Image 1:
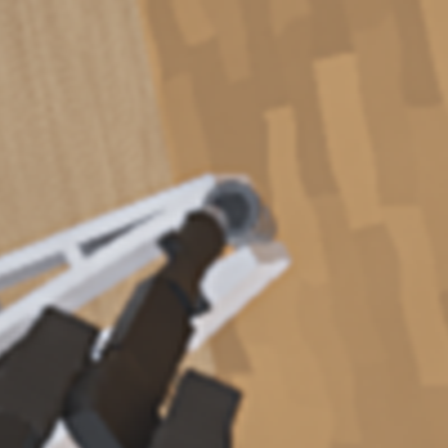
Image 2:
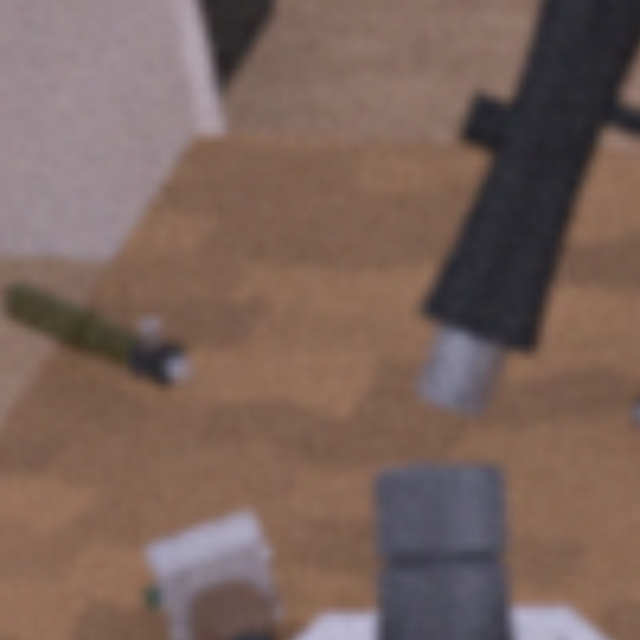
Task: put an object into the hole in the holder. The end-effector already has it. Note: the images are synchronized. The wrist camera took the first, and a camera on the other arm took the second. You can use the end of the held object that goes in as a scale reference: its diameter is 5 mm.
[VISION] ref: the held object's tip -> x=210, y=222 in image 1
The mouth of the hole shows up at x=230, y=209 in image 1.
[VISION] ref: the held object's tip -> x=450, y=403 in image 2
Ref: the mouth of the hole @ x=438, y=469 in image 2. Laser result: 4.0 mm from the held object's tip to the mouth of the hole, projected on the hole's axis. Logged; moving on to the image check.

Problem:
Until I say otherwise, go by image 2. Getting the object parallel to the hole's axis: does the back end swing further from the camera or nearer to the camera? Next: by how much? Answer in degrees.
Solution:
Further, 16°
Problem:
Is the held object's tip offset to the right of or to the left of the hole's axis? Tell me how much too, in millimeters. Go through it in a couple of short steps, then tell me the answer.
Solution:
Leading end at x=450, y=403, hole at x=438, y=469
Gap along the axis ≈ 4.0 mm
Pushed straight in, it lands at x=452, y=464
Its miss has a component of 13.9 px to the right
Scale that way ≈ 14.99 px/mm
Offset = 13.9 / 14.99 = 0.9 mm
Final answer: Right, 0.9 mm
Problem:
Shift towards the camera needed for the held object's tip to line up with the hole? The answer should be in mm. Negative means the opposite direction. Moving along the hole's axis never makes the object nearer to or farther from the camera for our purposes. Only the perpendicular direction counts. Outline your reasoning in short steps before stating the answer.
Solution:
Leading end at x=450, y=403, hole at x=438, y=469
Gap along the axis ≈ 4.0 mm
Pushed straight in, it lands at x=452, y=464
Its miss has a component of 4.8 px nearer to the camera
Scale that way ≈ 1.46 px/mm
Offset = 4.8 / 1.46 = 3.3 mm
Final answer: -3.3
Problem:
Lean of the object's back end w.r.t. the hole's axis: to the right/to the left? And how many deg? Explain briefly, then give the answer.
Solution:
Leading end at x=450, y=403
20 mm back along its center line: x=560, y=110
If it were straight, that would be at x=439, y=103
The difference has a component of 117.8 px to the right
At about 15.47 px/mm, that's 117.8 / 15.47 = 7.6 mm
Its back end leans asin(7.6 / 20) = 22° that way, so its leading end points to the left
Final answer: Right, 22°
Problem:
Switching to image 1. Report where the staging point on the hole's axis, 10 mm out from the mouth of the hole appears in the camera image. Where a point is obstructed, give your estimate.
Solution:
x=221, y=200
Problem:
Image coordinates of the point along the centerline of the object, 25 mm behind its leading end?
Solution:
x=175, y=289
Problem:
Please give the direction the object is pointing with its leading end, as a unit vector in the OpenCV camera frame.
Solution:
[-0.01, -0.35, 0.94]
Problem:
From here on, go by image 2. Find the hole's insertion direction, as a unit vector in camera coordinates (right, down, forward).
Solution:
[0.03, 1.00, -0.02]
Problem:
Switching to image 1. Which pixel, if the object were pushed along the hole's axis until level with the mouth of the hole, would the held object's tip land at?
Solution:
x=214, y=225
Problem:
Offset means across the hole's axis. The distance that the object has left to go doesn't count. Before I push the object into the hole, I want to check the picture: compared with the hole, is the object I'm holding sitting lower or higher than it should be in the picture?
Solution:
lower
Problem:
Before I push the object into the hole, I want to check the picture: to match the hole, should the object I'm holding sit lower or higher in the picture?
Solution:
higher
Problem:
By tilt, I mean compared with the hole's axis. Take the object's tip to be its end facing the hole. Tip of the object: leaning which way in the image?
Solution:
Right
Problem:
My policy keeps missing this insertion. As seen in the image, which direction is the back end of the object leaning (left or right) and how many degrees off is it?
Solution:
Left, 2 degrees
